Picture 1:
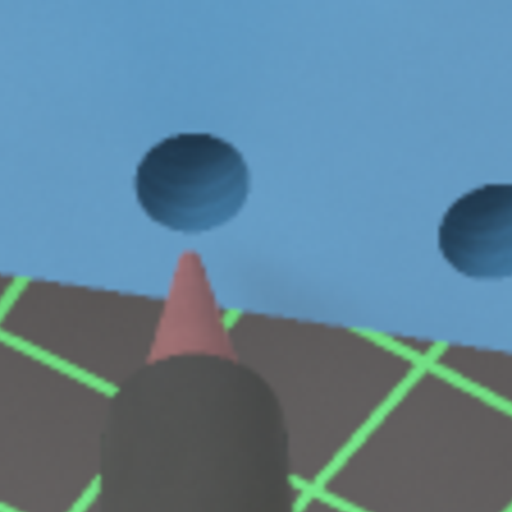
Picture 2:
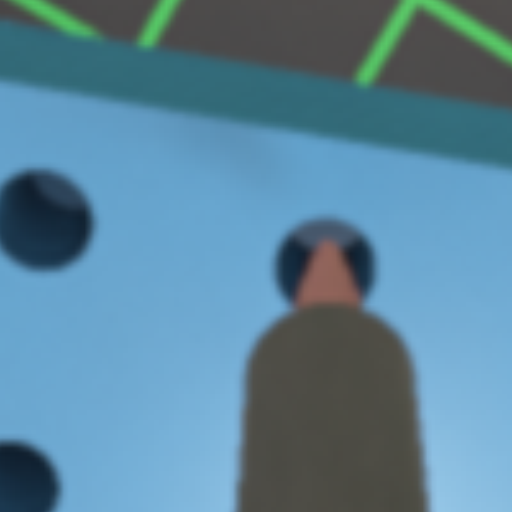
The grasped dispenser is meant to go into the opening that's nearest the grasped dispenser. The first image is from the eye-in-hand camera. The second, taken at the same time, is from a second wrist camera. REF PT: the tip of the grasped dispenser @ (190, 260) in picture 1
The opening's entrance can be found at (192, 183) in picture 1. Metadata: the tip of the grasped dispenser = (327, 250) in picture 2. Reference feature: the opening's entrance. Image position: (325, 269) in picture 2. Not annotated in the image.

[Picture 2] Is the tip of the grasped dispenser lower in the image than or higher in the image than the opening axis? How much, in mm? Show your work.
Tip at (327, 250), opening at (325, 269)
Gap along the axis ≈ 6.2 mm
Pushed straight in, it lands at (327, 233)
Its miss has a component of 35.8 px up in the image
Scale that way ≈ 10.94 px/mm
Offset = 35.8 / 10.94 = 3.3 mm
Final answer: 3.3 mm higher

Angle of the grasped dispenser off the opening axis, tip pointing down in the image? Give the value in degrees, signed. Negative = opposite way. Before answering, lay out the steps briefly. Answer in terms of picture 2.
Tip at (327, 250)
30 mm back along its center line: (330, 402)
If it were straight, that would be at (326, 353)
The difference has a component of 50.0 px down in the image
At about 13.11 px/mm, that's 50.0 / 13.11 = 3.8 mm
Its rear end leans asin(3.8 / 30) = 7° that way, so its tip points up in the image
Final answer: -7

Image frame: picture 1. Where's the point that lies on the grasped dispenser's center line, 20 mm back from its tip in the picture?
(192, 386)

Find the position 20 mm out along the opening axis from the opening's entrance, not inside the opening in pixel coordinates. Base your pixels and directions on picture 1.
(197, 329)

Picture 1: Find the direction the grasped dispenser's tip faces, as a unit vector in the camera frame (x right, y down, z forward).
[0.01, -0.57, 0.82]

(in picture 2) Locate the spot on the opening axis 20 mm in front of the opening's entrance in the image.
(324, 332)

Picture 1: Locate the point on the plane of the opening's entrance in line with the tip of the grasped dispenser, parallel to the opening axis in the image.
(188, 217)
